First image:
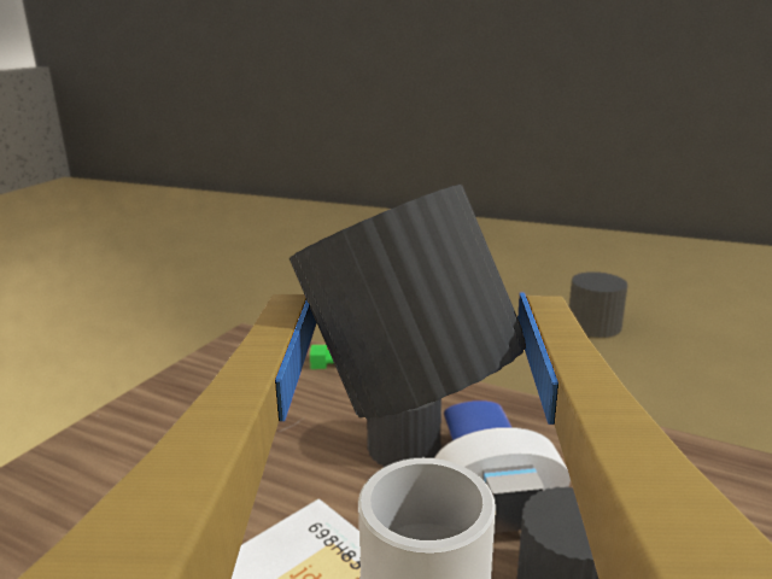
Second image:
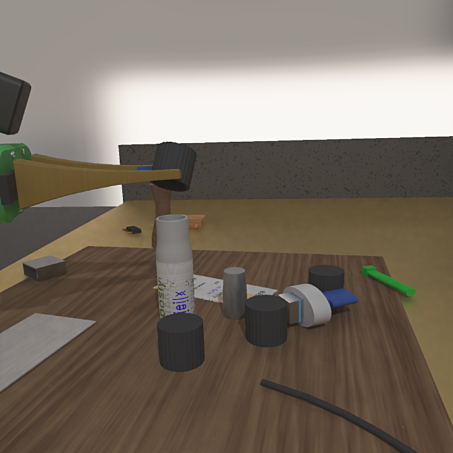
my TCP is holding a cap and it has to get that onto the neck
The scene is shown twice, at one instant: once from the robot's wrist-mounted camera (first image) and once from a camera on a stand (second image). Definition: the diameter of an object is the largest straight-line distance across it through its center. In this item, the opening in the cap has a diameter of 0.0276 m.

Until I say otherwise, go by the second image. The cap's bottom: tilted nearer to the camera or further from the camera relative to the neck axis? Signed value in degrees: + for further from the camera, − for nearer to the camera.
-26
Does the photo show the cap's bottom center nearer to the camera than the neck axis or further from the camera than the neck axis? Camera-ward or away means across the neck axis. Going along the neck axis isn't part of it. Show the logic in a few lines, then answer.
The second image: bottom at (169,184), neck at (172,217)
The first image: bottom at (441,376), neck at (426,499)
Let g be the gap along the axis, d the offset away from the second image's camera, and s the offset to the right in the second image
s ≈ -0.5 mm
In the second image it looks 27.0 mm out along the axis: 0.98 g + 0.2 d = 27.0
In the first image it looks 2.3 mm across the axis (right is positive): -1.0 d + 0.07 s = 2.3
Solving: g = 28.0 mm, d = -2.3 mm
Answer: nearer
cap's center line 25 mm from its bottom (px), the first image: (386,248)
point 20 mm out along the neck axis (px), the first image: (427,412)
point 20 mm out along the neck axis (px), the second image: (170,193)
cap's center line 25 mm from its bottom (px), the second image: (175,156)
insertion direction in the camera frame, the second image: [0.03, 0.97, 0.23]
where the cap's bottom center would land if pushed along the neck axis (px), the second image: (171,218)
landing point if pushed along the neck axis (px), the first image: (438,501)
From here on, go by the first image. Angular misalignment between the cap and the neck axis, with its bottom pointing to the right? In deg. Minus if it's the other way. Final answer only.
24
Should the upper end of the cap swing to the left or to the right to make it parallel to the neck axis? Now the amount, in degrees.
right, 24 degrees
